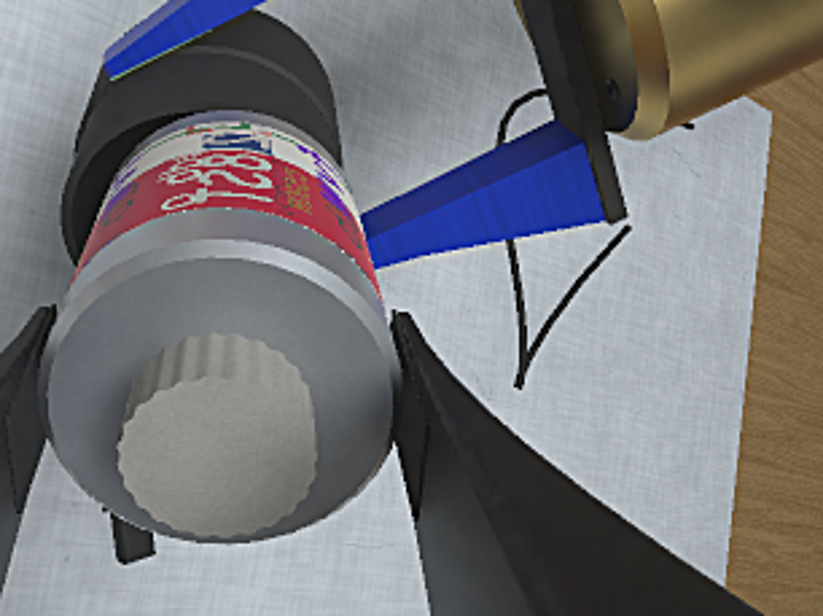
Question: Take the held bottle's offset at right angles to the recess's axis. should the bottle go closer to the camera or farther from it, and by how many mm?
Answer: farther from the camera, 6 mm

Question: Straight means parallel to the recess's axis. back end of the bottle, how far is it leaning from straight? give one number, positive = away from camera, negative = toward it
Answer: -10°

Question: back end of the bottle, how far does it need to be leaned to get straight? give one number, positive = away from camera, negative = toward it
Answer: +10°

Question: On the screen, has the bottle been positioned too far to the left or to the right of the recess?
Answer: It has been positioned too far to the right.

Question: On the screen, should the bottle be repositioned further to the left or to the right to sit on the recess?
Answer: It should be repositioned further to the left.
